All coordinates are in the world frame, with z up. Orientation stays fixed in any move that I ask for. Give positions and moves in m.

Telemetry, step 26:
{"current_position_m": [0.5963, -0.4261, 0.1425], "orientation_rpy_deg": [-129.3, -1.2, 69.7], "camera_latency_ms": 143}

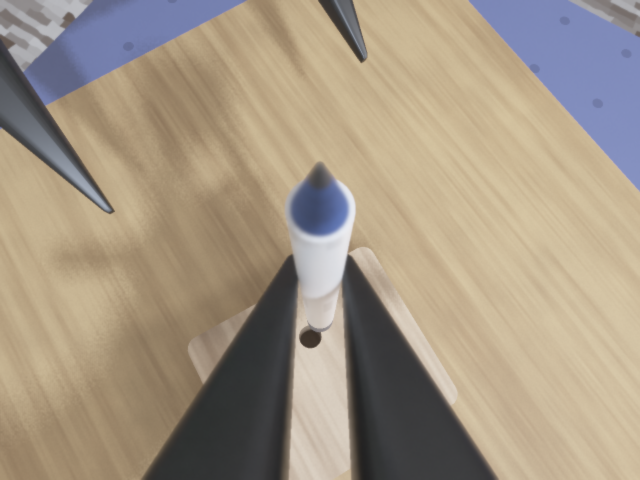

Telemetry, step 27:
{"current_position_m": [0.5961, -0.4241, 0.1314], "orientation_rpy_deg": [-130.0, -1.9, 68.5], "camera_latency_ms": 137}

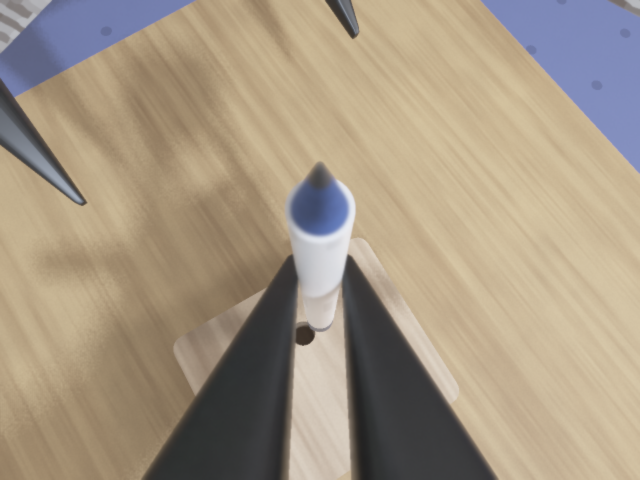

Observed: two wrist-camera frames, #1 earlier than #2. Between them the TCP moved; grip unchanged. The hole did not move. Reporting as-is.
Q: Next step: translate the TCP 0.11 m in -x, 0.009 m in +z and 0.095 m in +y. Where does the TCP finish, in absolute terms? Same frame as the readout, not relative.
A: [0.4861, -0.3291, 0.1404]
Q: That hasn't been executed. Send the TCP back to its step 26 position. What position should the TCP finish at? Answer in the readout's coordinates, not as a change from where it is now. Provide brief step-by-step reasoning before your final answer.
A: Now at [0.5961, -0.4241, 0.1314]
Move by [0.0002, -0.0020, 0.0111]
x: 0.5961 + 0.0002 = 0.5963
y: -0.4241 - 0.0020 = -0.4261
z: 0.1314 + 0.0111 = 0.1425
=> [0.5963, -0.4261, 0.1425]
